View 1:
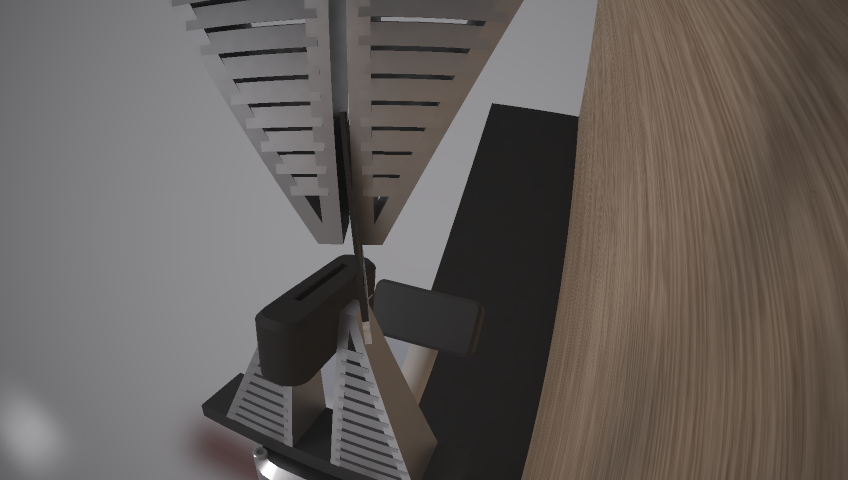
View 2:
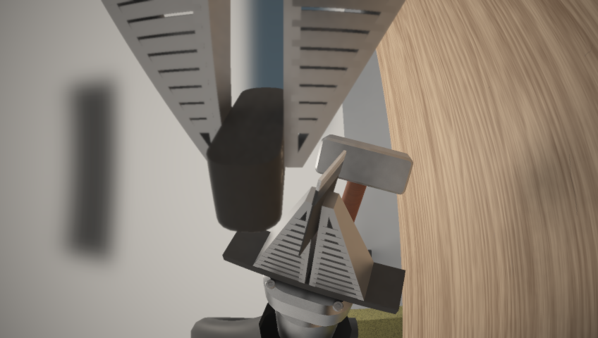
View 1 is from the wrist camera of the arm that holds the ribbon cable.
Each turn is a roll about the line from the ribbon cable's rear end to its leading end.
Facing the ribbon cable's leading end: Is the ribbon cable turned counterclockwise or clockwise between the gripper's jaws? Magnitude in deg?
7° clockwise
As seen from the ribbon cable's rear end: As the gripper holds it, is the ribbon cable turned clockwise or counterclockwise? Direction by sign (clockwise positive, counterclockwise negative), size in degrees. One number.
-7
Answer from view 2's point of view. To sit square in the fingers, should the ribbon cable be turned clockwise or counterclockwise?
Counterclockwise
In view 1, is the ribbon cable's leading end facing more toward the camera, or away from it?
Away
